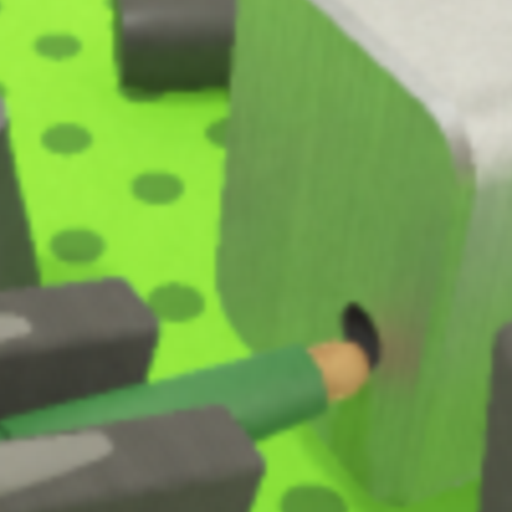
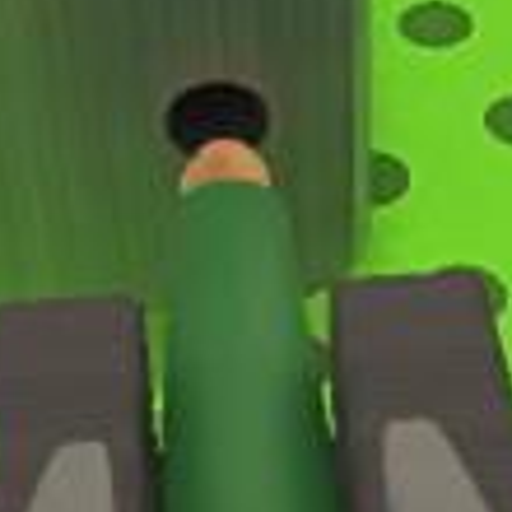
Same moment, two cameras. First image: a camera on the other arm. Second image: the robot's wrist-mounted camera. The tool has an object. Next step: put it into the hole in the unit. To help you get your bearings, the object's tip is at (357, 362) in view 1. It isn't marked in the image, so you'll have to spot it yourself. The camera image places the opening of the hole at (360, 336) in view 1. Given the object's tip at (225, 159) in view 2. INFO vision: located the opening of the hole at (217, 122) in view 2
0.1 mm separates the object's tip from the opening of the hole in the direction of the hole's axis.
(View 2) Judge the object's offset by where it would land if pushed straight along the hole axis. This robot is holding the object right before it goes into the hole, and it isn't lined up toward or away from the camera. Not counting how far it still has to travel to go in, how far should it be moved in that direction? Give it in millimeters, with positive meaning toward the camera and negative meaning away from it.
+3.6 mm
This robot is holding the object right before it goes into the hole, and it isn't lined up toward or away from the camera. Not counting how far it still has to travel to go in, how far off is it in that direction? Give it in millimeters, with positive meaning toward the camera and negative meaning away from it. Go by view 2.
-3.6 mm
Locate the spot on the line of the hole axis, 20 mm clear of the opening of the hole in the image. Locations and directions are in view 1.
(196, 392)
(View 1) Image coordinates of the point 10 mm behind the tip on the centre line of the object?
(277, 390)
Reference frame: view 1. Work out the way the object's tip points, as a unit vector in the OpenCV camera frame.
[0.91, -0.28, 0.30]
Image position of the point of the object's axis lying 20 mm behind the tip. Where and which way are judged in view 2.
(239, 366)
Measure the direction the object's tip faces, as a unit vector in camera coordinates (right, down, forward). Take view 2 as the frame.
[-0.03, -0.70, 0.72]
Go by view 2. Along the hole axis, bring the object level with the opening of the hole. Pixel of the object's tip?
(224, 158)
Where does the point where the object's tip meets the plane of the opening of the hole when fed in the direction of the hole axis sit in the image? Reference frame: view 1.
(358, 362)
